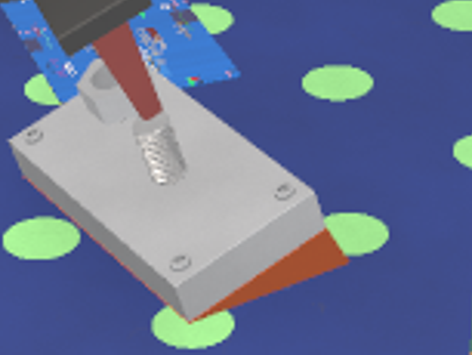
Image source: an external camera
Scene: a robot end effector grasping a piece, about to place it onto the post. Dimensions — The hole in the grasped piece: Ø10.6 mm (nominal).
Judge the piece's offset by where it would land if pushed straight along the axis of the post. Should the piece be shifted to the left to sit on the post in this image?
No
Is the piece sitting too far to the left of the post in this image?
Yes
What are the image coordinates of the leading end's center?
(123, 100)
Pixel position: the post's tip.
(150, 122)
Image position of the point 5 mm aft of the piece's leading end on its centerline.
(116, 85)
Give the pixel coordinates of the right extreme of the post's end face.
(167, 115)
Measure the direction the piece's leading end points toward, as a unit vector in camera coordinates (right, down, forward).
[0.34, 0.60, 0.73]
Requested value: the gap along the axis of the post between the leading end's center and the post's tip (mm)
10.1 mm
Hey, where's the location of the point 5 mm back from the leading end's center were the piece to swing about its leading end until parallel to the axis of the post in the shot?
(117, 85)
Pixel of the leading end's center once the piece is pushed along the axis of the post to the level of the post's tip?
(135, 130)
